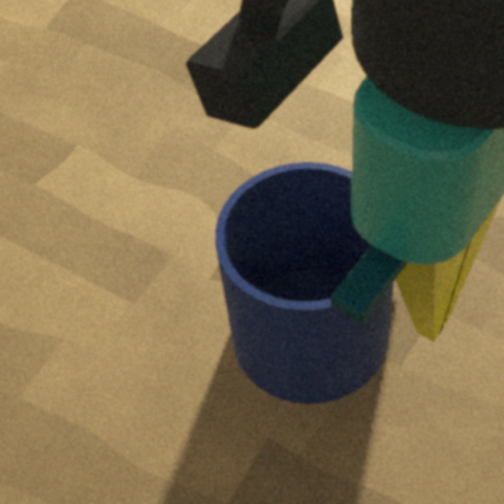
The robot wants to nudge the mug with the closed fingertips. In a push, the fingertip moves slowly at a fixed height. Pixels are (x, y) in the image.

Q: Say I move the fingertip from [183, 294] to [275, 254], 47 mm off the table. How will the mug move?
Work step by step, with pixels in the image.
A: In the image, it goes mostly right.
The center of mass is at [318, 284]. Projected to the push's height, it's at [318, 268].
The push's line passes above the center of mass.
Pushing right, above the center of mass, turns it clockwise.
Answer: It slides, and turns clockwise by about 30° (seen from above).
